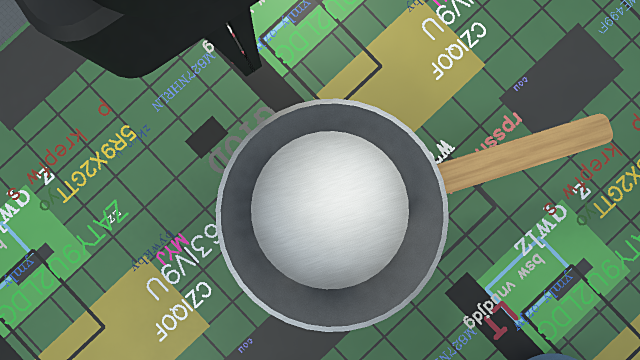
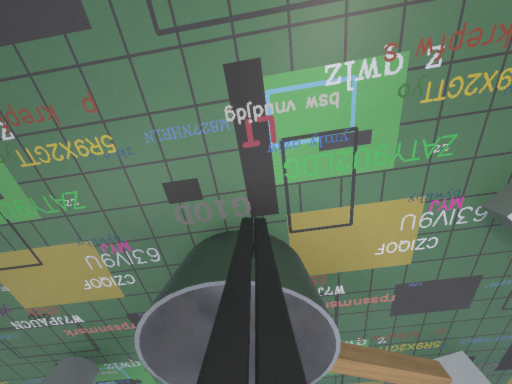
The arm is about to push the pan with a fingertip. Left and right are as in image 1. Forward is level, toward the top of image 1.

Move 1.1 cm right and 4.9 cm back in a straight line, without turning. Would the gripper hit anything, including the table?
Yes
